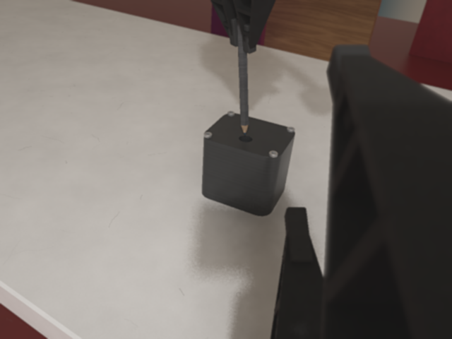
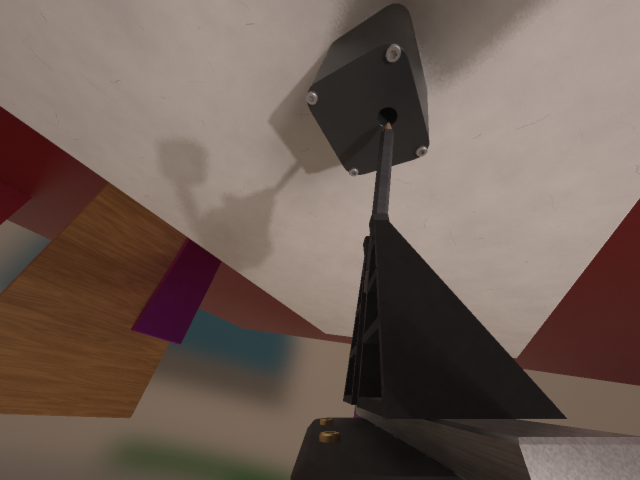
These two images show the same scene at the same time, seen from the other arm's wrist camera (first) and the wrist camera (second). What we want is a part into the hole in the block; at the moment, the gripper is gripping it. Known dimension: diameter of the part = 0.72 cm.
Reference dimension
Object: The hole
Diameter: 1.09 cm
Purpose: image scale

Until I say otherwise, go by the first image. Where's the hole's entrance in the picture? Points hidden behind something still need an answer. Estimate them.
(245, 138)
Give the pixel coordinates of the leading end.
(244, 134)
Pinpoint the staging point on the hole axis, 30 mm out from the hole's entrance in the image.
(249, 104)
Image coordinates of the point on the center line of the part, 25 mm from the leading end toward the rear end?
(244, 104)
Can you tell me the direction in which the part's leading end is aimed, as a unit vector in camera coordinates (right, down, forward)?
[0.05, 0.88, 0.48]
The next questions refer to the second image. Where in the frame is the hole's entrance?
(387, 117)
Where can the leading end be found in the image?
(388, 121)
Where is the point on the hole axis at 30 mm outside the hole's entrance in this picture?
(382, 150)
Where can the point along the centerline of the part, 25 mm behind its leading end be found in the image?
(385, 156)
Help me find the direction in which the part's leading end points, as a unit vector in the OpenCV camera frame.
[0.18, -0.90, 0.39]
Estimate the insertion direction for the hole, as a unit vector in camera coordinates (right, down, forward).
[0.22, -0.82, 0.52]
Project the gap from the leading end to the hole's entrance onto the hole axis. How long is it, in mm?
3.7 mm
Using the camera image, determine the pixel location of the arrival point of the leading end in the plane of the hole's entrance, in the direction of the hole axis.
(388, 118)
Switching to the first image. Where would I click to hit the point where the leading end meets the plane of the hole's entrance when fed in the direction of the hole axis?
(244, 138)
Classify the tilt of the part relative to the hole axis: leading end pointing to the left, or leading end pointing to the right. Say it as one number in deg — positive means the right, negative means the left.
7
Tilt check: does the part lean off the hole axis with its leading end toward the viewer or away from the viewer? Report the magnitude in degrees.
6° toward
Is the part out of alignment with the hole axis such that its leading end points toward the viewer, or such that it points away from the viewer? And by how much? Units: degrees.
6° toward
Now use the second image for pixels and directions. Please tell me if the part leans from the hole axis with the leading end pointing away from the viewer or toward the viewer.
toward
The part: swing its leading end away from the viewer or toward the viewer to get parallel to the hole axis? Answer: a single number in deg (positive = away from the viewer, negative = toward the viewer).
9
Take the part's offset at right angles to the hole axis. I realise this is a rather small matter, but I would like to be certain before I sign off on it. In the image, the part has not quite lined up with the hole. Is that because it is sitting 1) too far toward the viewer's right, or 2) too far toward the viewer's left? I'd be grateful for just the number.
1
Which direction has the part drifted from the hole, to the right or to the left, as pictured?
It has drifted to the right.
